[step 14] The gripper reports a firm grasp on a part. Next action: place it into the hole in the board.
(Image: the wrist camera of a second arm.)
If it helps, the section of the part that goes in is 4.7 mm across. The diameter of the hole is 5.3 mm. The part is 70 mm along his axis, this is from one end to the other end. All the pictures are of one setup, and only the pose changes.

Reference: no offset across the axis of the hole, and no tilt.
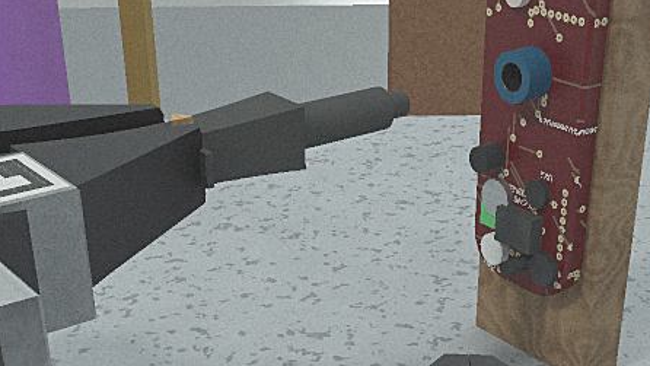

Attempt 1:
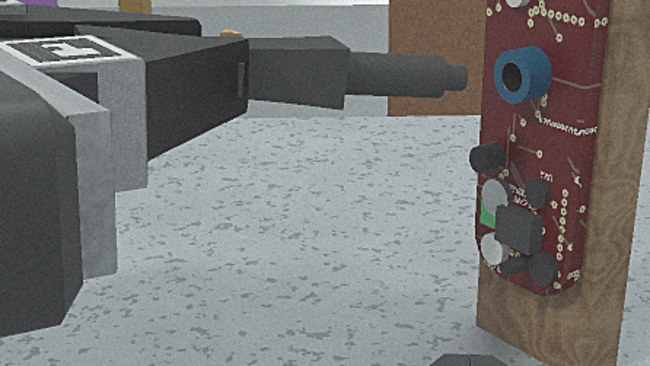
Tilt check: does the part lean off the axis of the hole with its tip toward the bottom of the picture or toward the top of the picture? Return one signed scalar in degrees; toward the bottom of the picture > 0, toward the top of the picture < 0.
13.5
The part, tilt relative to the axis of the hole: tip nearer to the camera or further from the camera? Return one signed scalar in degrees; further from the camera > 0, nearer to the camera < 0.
-13.4
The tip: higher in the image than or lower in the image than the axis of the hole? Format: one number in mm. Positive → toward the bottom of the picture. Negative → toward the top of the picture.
-1.9
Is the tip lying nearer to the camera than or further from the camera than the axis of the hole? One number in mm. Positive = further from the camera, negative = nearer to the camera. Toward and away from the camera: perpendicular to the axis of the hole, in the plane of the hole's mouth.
0.9
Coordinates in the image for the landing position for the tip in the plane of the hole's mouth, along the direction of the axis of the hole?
(506, 68)

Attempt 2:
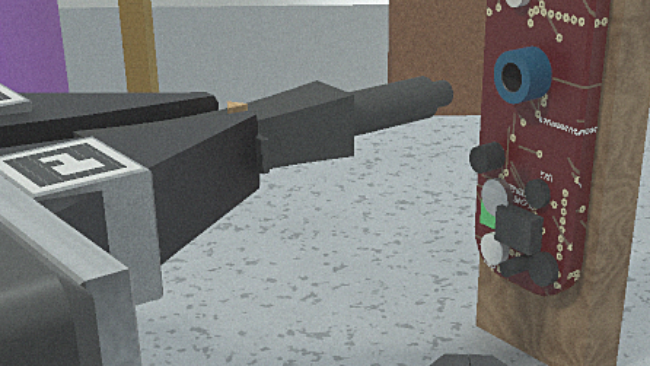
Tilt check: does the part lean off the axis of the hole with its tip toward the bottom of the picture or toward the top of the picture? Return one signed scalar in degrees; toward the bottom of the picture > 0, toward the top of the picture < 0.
0.0
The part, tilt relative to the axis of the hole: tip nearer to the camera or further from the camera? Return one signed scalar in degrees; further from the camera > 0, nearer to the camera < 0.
0.0
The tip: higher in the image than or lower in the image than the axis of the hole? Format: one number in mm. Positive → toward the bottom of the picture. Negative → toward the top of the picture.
-0.1
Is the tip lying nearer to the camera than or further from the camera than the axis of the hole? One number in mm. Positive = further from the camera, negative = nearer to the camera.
0.3
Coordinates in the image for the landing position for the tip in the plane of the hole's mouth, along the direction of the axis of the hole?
(510, 77)

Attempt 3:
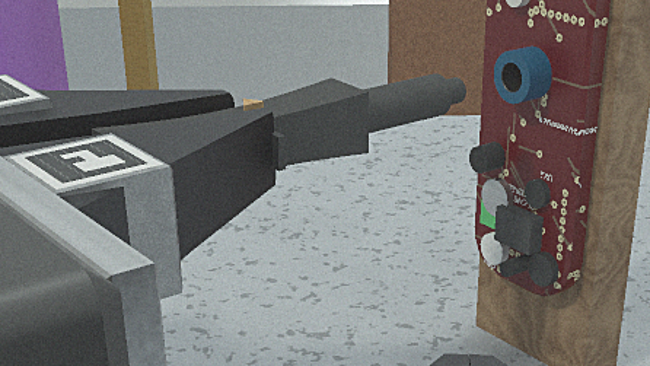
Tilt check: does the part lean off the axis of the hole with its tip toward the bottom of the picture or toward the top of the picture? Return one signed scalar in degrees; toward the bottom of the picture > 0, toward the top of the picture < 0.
-0.1
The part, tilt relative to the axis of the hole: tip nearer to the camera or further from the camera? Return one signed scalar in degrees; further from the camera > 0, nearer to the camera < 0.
0.0
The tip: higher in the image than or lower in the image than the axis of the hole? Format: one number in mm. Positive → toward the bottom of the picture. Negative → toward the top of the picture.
0.0
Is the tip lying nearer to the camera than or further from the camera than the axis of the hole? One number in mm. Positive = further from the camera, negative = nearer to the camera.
0.1
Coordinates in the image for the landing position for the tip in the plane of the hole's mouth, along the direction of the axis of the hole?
(511, 77)

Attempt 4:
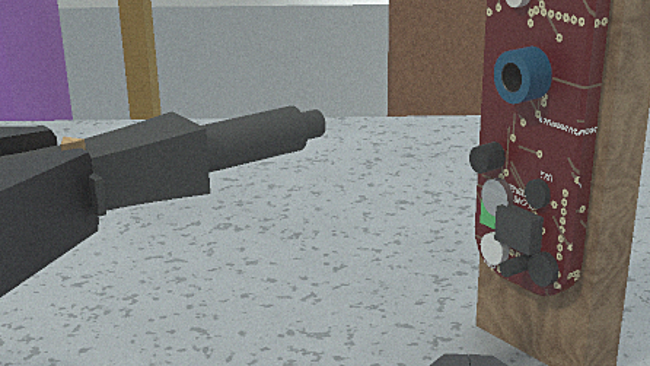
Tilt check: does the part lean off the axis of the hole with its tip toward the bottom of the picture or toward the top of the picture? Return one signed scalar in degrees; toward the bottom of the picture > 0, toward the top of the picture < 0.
0.0
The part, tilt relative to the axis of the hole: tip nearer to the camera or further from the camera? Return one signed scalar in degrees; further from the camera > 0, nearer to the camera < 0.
0.0
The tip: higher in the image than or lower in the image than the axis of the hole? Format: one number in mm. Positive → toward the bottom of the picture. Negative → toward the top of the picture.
0.0
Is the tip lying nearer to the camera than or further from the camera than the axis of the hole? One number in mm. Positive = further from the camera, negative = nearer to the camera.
-0.1
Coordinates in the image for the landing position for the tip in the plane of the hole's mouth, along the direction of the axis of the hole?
(511, 77)

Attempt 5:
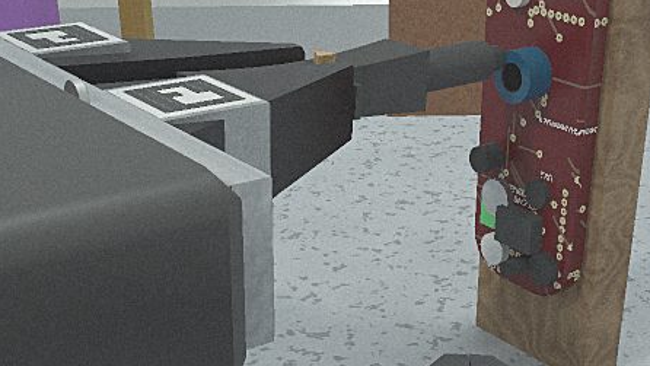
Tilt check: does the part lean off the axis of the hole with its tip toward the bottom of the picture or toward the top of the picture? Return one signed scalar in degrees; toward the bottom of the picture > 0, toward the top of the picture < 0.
0.9
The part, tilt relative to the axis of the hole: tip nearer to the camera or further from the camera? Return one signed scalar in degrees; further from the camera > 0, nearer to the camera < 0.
7.3
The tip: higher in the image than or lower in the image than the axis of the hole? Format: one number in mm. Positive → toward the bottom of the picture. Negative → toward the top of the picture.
-4.3
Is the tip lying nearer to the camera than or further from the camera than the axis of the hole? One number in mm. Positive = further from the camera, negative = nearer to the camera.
2.5
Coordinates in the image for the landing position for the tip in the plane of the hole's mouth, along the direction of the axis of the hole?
(498, 56)
